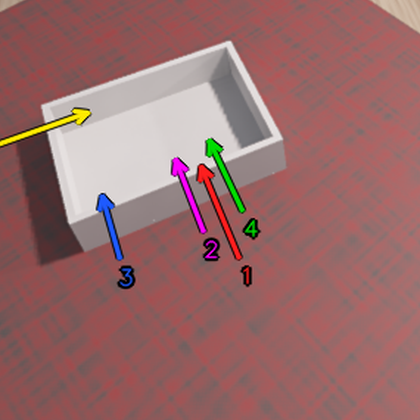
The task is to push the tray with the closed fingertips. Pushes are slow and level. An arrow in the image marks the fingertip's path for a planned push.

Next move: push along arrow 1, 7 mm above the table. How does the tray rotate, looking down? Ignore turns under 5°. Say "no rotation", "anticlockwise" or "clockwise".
anticlockwise
